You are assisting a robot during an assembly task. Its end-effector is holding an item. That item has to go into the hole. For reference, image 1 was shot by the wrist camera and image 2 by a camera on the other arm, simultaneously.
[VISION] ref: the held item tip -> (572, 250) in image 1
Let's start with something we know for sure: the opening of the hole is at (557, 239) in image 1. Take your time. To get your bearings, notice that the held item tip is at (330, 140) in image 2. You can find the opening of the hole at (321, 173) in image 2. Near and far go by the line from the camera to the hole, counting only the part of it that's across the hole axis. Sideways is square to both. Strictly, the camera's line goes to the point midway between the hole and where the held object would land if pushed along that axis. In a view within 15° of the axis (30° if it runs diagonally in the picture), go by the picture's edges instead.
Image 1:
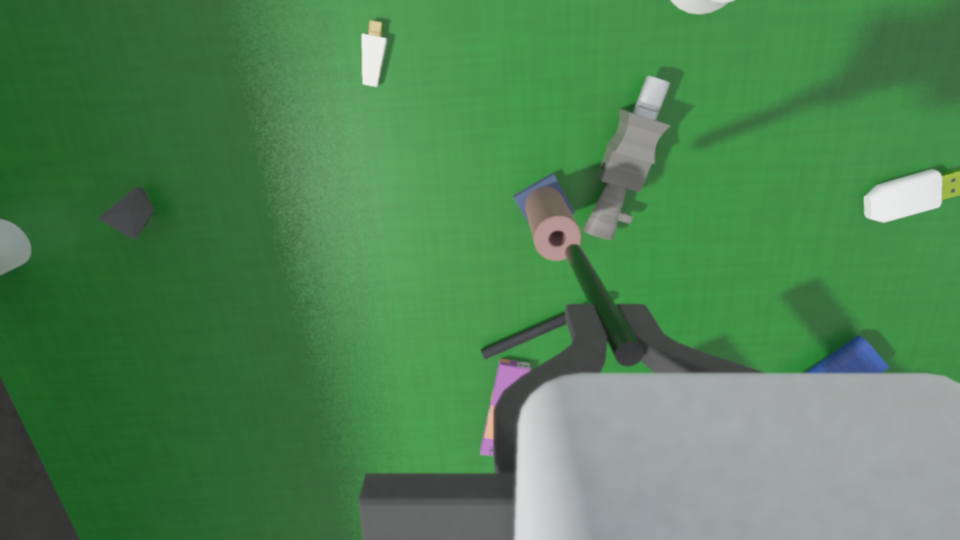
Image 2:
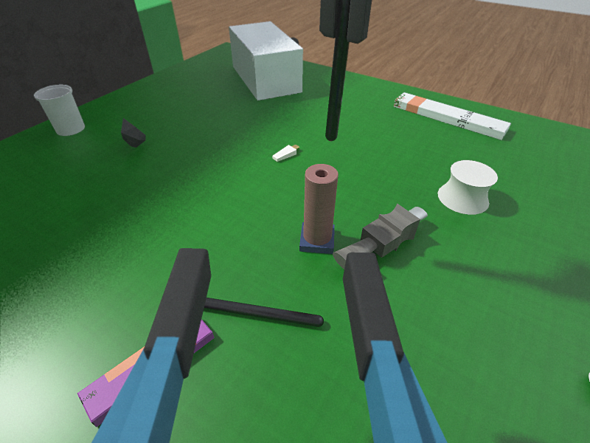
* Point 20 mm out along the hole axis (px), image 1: (564, 256)
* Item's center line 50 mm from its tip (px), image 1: (603, 307)
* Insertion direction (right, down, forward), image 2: [0.01, 0.72, 0.70]
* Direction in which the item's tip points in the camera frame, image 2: [-0.02, 0.73, 0.68]
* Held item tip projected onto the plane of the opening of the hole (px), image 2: (328, 172)
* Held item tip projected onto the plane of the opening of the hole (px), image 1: (564, 232)

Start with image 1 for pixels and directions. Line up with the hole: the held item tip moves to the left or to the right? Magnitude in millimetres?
Left, 3.4 mm

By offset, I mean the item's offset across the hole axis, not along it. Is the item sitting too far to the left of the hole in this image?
No

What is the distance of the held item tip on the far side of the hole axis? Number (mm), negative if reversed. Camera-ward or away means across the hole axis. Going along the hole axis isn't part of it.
-1.5

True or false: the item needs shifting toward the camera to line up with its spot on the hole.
False

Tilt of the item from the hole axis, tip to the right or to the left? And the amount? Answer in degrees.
Left, 1 degree

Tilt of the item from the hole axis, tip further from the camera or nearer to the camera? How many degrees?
Further, 1 degree

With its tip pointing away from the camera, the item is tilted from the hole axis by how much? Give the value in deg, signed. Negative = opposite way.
+1
